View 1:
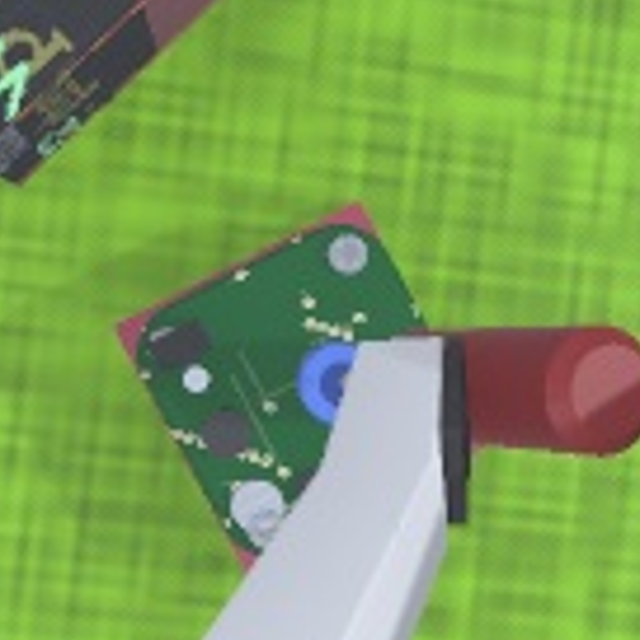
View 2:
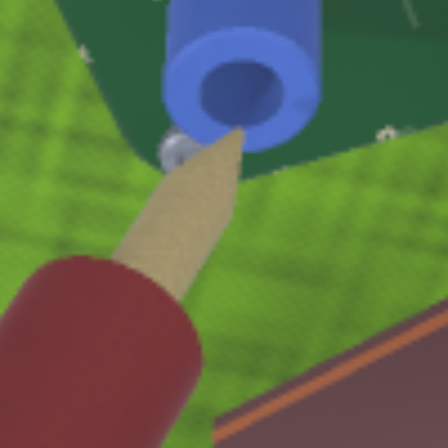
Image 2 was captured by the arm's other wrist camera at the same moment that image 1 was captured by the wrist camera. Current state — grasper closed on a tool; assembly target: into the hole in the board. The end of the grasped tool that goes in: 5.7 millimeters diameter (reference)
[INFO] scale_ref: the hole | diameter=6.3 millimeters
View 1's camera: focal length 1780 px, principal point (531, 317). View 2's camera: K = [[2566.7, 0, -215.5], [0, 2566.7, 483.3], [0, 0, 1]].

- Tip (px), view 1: (343, 381)
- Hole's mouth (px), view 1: (342, 384)
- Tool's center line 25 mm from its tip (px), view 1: (423, 384)
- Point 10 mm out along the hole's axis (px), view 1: (346, 386)
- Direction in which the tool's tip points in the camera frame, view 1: [-0.48, 0.02, 0.87]
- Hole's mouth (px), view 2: (241, 94)
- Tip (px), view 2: (239, 132)
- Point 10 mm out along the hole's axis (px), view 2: (238, 180)
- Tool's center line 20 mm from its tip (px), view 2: (133, 297)
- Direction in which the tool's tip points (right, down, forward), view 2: [0.47, -0.65, 0.60]
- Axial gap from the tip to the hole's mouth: 4 mm
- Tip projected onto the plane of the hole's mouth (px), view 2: (240, 100)
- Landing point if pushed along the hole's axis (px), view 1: (342, 380)

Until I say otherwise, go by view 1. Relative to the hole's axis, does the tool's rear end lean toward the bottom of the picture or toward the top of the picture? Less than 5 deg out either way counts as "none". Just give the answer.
none

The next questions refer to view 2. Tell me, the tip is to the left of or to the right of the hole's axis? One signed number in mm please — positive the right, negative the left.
0
